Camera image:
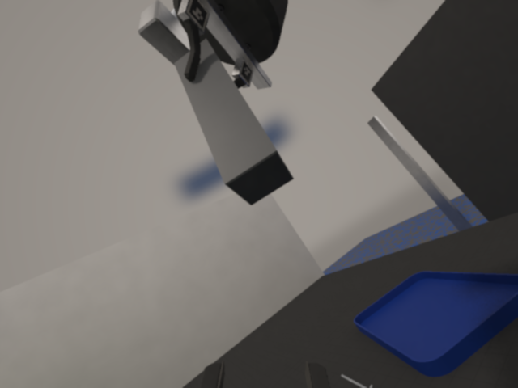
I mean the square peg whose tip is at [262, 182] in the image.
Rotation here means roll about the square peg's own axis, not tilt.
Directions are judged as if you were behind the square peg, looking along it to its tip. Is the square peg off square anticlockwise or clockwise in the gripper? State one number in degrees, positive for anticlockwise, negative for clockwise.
10
